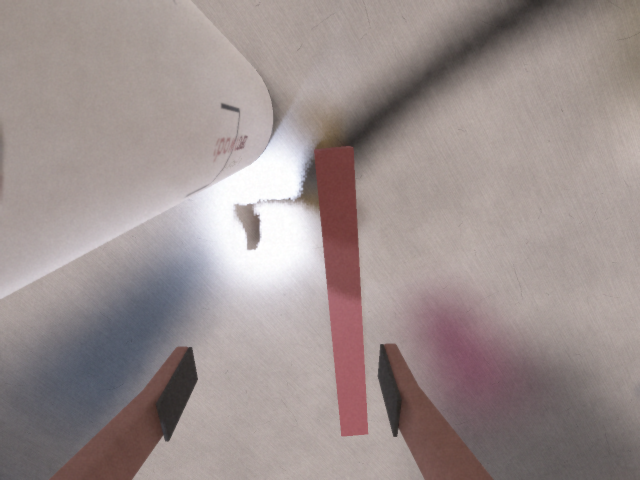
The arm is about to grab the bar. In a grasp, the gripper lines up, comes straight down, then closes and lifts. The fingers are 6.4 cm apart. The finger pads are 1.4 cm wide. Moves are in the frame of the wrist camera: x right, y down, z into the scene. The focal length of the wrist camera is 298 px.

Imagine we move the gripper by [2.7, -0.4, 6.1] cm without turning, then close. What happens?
It's held firmly, and lifts cleanly.
